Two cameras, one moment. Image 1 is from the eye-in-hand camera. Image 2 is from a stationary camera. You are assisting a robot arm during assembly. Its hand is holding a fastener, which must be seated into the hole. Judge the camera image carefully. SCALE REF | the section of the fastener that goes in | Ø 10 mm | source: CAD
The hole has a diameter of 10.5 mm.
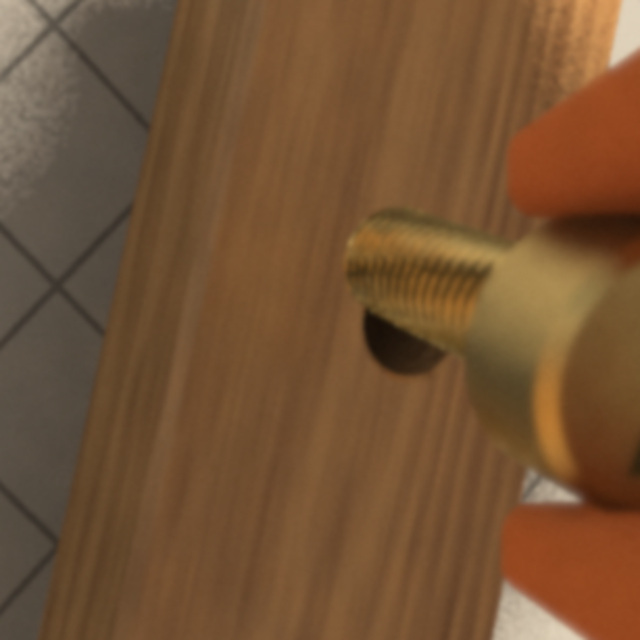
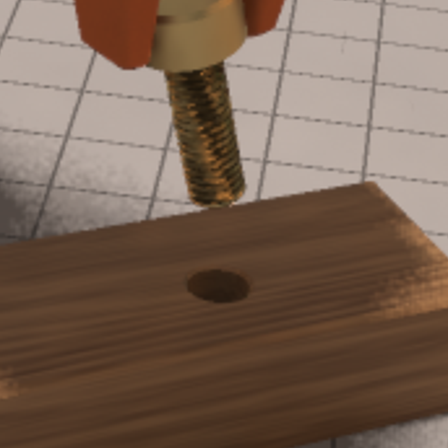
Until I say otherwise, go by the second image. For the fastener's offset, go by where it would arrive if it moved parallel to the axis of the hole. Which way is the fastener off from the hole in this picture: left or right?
left

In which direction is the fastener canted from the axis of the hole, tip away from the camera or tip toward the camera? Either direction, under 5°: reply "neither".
away

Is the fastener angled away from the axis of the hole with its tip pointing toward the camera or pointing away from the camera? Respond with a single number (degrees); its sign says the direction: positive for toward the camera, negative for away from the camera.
-7

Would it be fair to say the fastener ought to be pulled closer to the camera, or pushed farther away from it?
pulled

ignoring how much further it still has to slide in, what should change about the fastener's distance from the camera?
make it closer

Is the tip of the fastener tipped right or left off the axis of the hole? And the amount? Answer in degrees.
13° right

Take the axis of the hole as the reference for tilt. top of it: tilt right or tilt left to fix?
right
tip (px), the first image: [391, 260]
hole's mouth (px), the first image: [413, 323]
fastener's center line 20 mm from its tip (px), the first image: [506, 308]
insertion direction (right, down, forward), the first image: [-0.31, -0.02, 0.95]
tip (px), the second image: [217, 192]
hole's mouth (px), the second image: [219, 283]
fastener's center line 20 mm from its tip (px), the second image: [199, 95]
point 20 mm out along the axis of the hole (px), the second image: [229, 180]
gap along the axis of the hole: 11.4 mm
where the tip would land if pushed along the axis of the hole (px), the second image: [211, 249]
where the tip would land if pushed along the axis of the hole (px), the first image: [332, 267]

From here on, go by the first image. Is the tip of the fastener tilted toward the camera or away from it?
away

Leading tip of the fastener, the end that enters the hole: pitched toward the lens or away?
Away
